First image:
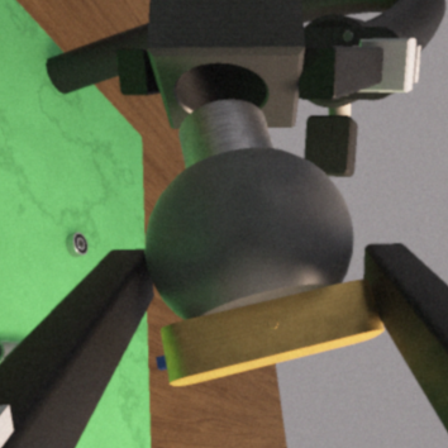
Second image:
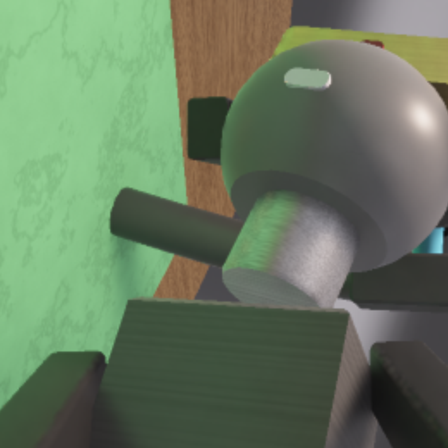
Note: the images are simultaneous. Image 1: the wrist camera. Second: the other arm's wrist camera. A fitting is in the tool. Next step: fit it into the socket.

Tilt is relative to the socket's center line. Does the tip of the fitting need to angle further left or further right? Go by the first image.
Further right

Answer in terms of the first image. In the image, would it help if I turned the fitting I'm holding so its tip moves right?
Yes

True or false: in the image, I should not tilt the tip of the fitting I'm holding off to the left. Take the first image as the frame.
True

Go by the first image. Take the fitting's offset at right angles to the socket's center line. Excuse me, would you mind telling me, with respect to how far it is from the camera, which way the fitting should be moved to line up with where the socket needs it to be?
Farther from the camera

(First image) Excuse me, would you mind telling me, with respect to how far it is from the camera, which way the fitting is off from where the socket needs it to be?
Too near the camera
